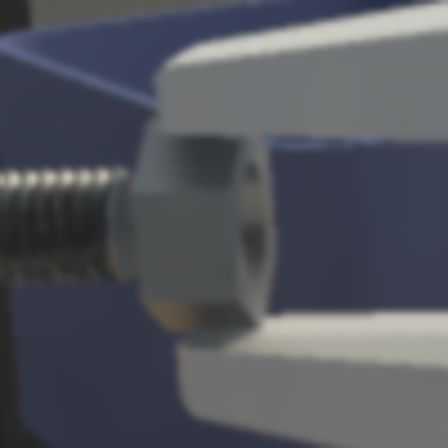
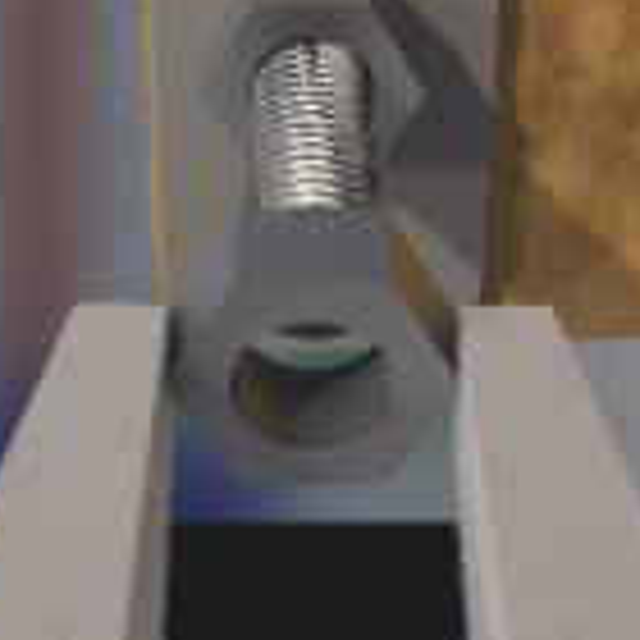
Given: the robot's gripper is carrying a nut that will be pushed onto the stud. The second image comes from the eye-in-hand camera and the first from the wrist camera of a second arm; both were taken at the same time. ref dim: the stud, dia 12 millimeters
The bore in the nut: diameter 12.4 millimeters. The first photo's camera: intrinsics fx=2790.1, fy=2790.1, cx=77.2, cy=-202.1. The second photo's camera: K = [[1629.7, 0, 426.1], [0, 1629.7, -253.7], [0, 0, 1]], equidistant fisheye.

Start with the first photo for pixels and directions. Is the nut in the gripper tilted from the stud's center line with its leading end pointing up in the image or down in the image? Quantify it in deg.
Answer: 0°
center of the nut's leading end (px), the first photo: (156, 225)
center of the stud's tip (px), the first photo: (129, 225)
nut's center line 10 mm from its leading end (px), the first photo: (252, 222)
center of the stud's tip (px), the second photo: (312, 286)
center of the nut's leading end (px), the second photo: (312, 307)
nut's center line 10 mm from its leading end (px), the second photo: (312, 386)
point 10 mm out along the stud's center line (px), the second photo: (312, 362)
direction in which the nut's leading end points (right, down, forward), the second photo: [-0.06, -0.28, 0.96]
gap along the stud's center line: 2.9 mm
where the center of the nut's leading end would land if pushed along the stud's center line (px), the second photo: (312, 286)
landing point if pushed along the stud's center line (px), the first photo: (129, 225)
